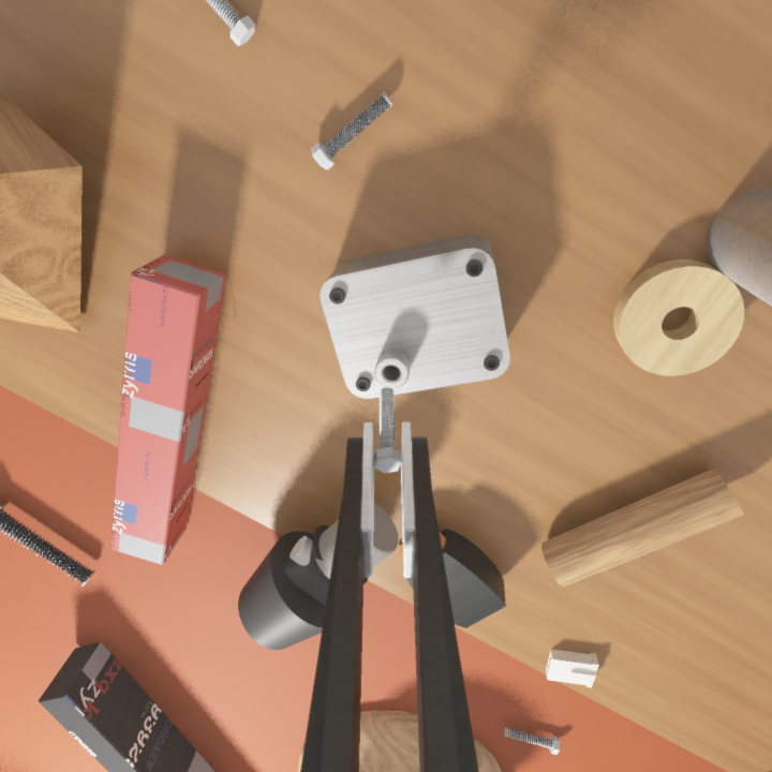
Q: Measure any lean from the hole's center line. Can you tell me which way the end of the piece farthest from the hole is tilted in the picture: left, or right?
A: Right

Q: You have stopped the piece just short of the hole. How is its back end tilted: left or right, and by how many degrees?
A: Right, 11°

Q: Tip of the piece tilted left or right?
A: Left

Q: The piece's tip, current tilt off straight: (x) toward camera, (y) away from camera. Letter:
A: x

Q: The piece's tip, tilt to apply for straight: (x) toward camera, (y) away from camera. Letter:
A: y
